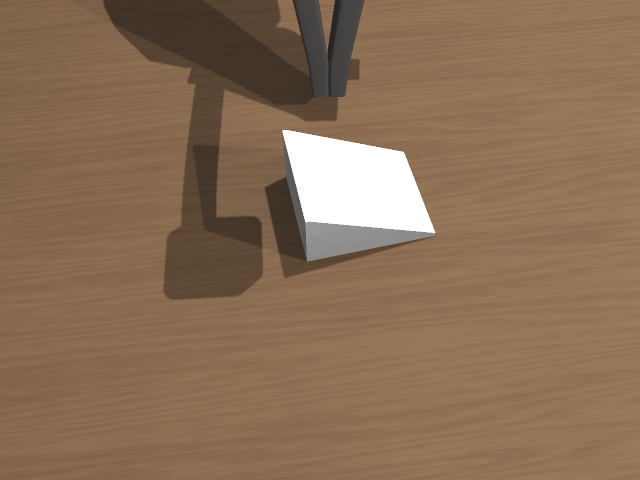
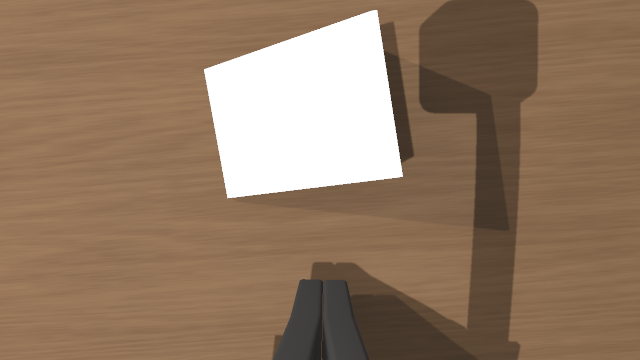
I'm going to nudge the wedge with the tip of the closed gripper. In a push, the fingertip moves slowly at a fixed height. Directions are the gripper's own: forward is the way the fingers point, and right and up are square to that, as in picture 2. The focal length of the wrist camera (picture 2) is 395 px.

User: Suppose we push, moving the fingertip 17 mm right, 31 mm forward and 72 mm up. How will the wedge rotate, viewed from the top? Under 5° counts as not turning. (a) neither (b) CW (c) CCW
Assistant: c
